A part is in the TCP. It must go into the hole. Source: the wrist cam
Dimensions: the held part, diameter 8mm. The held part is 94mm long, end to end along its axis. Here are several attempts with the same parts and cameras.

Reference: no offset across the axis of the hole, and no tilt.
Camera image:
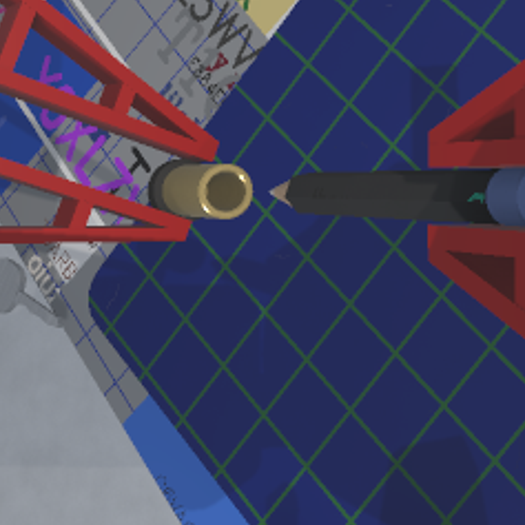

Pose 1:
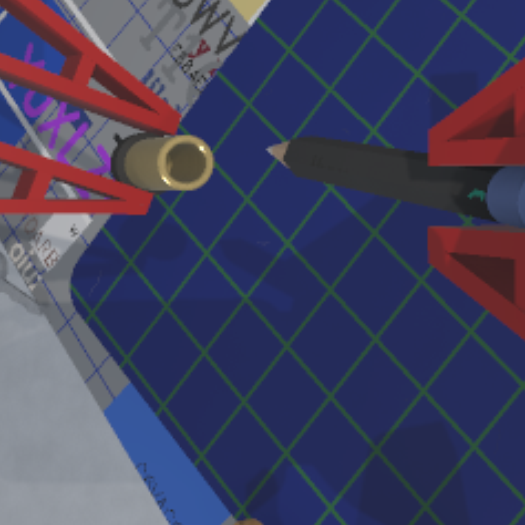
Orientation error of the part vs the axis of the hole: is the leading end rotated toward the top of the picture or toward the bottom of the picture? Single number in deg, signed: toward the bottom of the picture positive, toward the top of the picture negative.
-6

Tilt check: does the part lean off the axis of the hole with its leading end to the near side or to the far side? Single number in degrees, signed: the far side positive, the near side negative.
0

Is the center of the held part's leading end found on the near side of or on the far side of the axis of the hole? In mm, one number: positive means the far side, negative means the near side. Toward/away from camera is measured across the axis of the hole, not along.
+7.2

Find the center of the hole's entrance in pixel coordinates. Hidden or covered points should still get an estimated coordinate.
[186, 162]

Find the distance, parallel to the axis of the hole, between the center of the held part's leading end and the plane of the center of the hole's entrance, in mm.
28.9 mm

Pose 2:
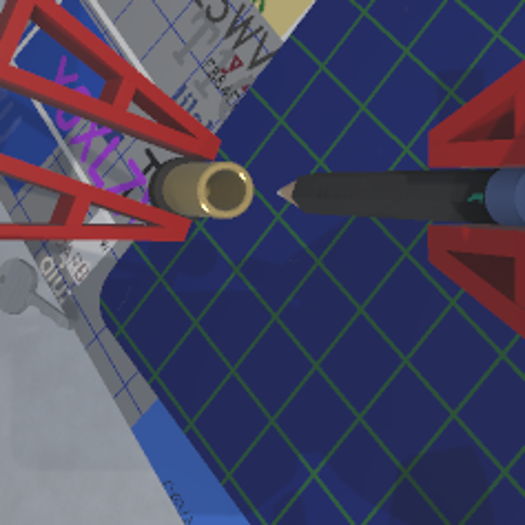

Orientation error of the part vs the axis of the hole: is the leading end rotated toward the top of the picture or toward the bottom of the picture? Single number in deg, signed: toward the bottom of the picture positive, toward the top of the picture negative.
0

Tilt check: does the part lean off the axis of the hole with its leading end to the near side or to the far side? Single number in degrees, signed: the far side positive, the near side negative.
0

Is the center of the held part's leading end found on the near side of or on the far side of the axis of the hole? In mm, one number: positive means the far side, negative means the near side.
+4.0

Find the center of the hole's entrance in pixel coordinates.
[226, 190]

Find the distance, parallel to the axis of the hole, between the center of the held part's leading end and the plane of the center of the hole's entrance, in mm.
19.7 mm

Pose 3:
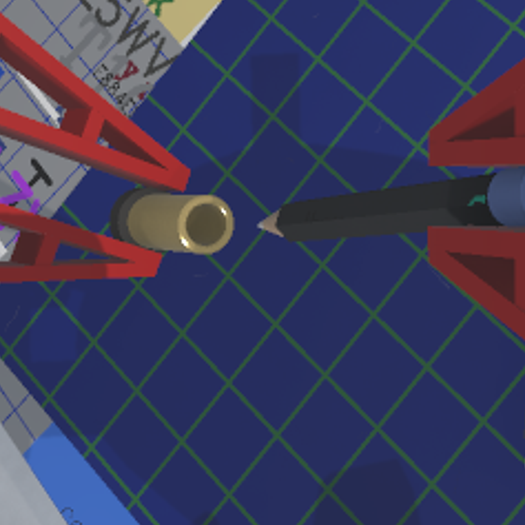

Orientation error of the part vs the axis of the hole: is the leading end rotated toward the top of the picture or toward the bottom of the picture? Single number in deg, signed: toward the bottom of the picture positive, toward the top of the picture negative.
+4

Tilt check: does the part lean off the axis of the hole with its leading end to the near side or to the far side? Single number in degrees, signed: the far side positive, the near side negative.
+5

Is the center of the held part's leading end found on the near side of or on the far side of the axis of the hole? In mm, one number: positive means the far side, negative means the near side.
+3.5

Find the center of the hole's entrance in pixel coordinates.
[207, 224]

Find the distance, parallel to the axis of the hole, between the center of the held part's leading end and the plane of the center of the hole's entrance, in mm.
15.7 mm

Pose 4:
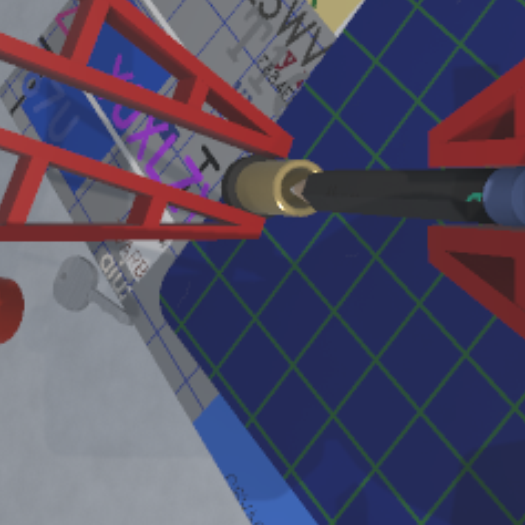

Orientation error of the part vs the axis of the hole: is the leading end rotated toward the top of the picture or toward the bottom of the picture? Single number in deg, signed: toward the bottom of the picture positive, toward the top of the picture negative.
0

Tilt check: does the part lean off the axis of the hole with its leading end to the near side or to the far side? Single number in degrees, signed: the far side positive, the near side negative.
0

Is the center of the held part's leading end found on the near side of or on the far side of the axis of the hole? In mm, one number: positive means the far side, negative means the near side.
-5.8

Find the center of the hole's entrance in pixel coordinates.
[301, 188]

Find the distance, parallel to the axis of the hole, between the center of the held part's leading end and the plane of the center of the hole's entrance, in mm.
10.6 mm

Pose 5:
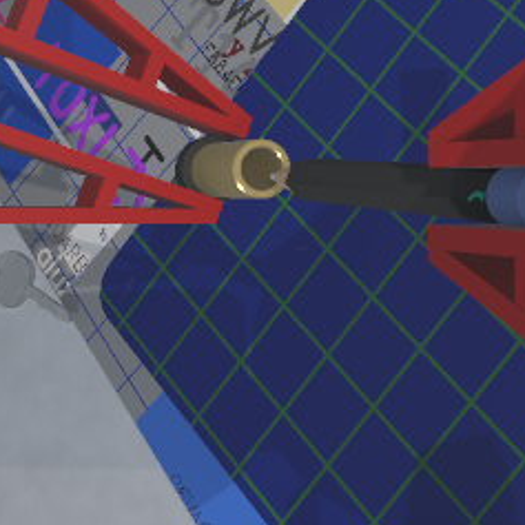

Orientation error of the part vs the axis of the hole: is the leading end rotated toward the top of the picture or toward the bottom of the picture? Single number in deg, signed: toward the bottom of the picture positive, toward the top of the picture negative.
-2

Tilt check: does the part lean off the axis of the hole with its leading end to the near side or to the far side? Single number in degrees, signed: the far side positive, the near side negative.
0

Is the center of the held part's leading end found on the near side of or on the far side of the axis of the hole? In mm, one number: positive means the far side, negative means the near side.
0.0

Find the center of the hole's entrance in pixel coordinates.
[262, 168]

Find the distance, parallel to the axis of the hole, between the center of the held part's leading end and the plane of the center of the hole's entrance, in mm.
4.8 mm

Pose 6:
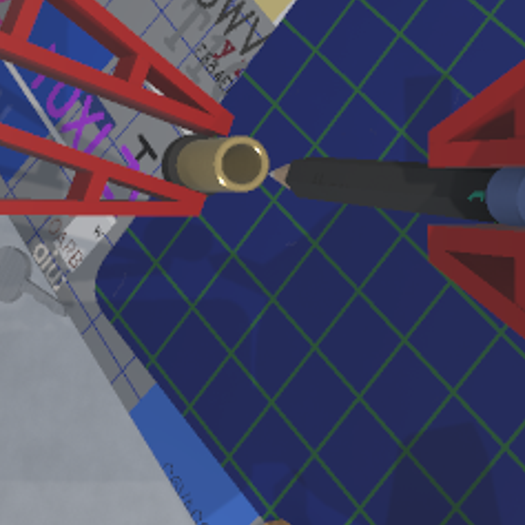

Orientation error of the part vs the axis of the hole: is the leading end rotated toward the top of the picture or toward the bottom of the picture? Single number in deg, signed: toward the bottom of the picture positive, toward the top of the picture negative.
-2

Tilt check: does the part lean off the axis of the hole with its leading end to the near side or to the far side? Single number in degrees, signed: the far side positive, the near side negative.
0

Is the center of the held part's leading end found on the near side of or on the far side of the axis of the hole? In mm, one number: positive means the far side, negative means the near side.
-2.0

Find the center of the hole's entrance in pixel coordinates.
[242, 163]

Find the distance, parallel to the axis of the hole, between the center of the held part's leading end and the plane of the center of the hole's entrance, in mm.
21.3 mm

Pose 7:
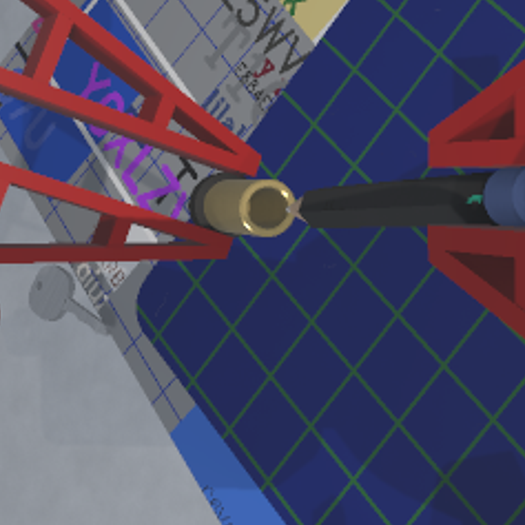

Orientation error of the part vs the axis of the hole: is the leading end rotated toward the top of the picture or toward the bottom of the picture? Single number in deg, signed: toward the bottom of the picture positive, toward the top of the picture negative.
+2

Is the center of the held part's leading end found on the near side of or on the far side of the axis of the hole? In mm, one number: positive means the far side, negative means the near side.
-0.1

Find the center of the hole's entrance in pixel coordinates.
[268, 208]

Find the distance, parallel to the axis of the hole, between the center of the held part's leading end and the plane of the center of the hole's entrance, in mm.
11.5 mm
